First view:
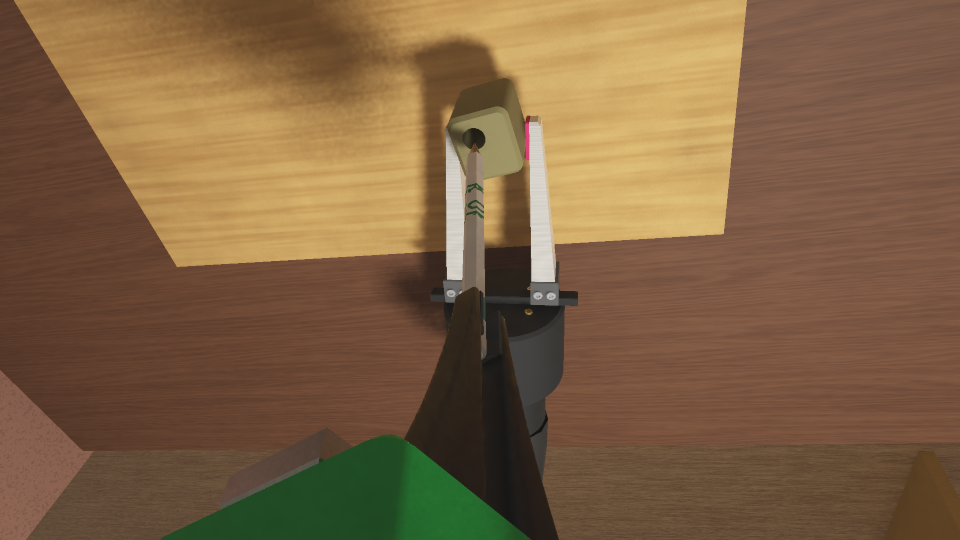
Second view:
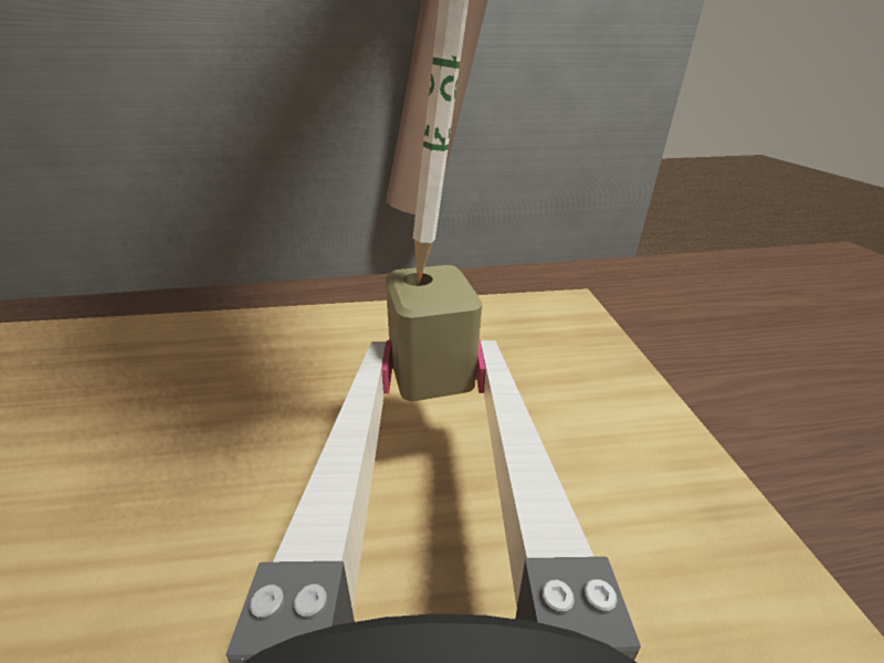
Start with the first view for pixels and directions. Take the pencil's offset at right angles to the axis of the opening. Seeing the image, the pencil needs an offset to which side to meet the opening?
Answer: The left
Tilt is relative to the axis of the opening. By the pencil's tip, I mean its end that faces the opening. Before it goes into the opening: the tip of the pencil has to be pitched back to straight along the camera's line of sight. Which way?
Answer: Toward the lens
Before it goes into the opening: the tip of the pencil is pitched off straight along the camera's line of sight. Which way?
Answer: Away from the lens
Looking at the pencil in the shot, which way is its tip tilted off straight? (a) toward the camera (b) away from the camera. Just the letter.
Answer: b
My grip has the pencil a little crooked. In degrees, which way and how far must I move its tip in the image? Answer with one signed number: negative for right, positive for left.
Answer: -6°
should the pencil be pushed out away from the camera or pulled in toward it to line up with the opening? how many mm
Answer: pulled in toward the camera, 2.1 mm
